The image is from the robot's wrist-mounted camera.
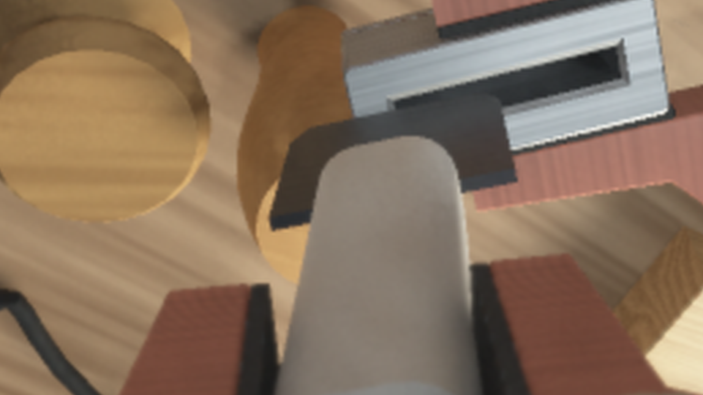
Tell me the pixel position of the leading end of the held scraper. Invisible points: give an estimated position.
(396, 112)
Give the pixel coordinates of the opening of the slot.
(508, 91)
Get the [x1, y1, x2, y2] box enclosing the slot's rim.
[393, 46, 623, 134]
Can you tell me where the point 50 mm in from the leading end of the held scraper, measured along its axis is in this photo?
(390, 228)
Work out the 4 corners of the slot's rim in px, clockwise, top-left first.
(393, 101), (617, 46), (623, 80), (400, 134)
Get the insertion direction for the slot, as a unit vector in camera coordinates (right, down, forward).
[-0.04, -0.44, 0.90]
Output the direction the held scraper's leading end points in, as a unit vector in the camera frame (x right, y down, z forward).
[0.02, -0.46, 0.89]
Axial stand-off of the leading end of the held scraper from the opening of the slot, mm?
Can't tell exactly when looking along the axis: about 0 to 18 mm. A look from the side would settle it.
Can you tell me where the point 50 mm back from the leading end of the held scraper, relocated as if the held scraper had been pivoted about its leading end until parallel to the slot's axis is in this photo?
(418, 220)
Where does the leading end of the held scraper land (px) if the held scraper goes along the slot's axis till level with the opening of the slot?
(396, 111)
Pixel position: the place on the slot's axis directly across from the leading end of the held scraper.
(508, 92)
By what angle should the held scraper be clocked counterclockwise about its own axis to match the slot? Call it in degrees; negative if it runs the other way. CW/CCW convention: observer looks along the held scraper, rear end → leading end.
1
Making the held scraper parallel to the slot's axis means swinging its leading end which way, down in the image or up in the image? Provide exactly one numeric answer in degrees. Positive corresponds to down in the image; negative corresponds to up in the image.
1
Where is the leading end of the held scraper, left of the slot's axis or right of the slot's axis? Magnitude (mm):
left, 15.1 mm
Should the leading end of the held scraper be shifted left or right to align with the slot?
right
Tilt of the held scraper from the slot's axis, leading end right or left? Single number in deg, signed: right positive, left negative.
3
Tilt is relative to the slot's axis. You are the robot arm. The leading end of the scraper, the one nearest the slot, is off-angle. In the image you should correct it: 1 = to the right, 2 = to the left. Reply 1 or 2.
2
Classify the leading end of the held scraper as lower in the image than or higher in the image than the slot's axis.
lower
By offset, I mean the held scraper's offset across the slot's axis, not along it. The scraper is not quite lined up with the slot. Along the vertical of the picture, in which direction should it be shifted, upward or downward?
Upward
